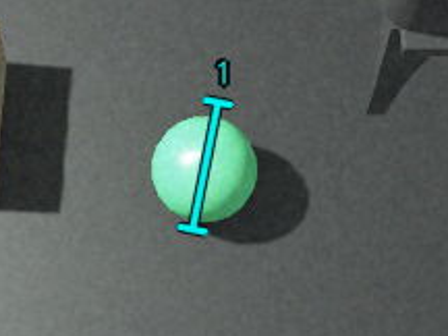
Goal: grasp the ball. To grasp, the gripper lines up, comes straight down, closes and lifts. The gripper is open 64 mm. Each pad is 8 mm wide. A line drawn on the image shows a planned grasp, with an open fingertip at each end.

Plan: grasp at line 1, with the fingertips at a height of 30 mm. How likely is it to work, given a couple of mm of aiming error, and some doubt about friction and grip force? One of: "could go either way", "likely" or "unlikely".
likely
